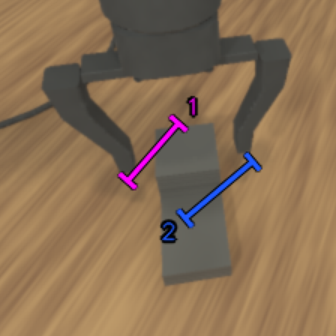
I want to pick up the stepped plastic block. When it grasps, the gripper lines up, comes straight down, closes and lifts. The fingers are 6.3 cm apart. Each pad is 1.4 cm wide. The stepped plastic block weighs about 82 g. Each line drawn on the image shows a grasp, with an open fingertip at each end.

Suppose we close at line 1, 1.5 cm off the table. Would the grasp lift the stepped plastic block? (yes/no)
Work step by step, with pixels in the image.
Open fingertips: (127, 181) and (178, 123)
Way in: clear.
The fingers overlap it by 2.0 cm from their tips.
They only catch its edge, so the first finger pushes it aside.
Answer: no
